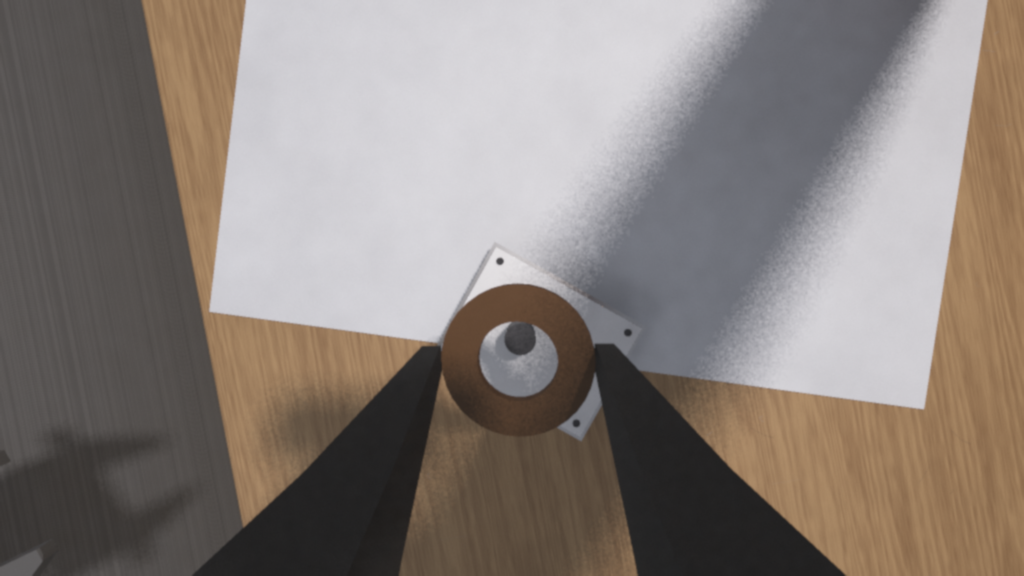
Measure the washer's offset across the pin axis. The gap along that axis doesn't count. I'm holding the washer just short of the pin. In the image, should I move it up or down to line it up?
down

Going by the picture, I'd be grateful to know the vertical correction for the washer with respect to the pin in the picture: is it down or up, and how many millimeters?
Down, 5.6 mm

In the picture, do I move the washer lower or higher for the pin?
Move it lower in the picture.
